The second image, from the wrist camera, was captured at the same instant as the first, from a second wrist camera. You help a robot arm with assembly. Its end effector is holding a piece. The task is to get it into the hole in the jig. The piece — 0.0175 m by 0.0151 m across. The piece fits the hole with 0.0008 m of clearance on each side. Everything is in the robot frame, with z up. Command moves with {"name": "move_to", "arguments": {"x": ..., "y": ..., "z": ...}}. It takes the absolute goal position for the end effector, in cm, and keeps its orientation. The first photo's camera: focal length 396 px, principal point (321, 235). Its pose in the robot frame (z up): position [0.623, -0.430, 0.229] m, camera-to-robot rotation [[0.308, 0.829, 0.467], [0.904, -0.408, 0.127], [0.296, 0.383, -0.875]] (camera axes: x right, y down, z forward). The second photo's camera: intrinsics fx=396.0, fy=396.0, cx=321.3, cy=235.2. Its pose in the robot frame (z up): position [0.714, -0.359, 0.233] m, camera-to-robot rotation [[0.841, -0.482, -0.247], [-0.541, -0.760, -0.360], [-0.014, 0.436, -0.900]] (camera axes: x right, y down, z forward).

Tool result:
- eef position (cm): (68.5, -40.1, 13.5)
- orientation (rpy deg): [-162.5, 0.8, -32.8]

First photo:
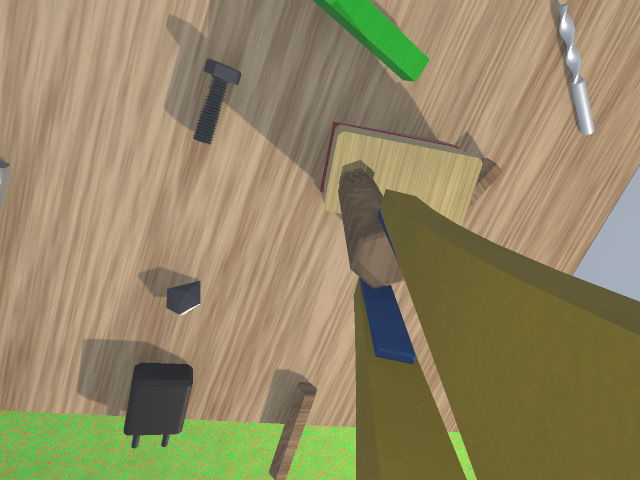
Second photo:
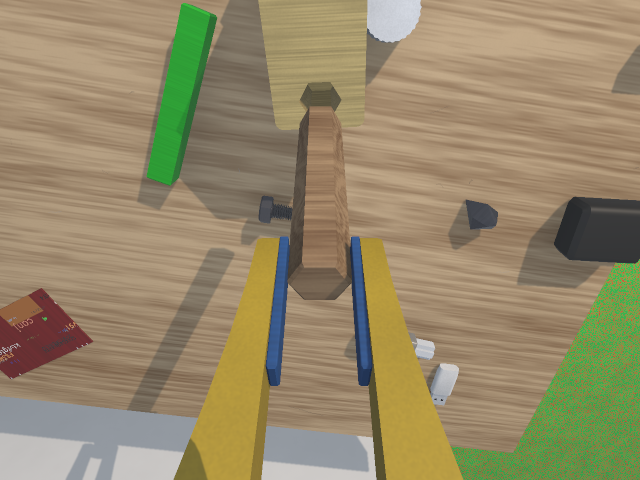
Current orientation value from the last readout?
[-162.5, 0.8, -32.8]
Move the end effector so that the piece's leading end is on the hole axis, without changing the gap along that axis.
{"name": "move_to", "arguments": {"x": 68.6, "y": -40.0, "z": 13.6}}
